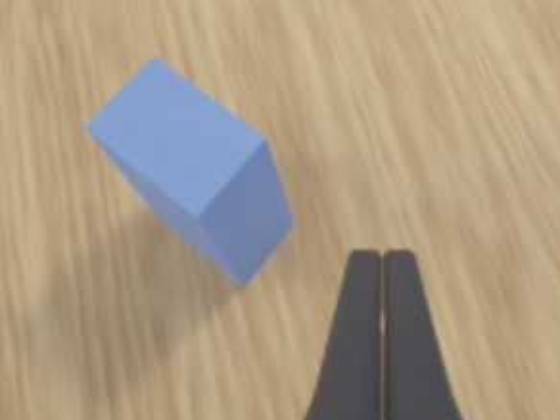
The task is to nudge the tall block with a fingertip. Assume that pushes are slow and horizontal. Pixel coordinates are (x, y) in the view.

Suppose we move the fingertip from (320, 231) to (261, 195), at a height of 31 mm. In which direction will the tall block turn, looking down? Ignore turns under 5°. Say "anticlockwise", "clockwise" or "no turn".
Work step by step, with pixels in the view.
In the view, it goes mostly left.
The center of mass is at (203, 182). Projected to the push's height, it's at (210, 194).
The push's line passes above the center of mass.
Pushing left, above the center of mass, turns it counterclockwise.
Answer: anticlockwise
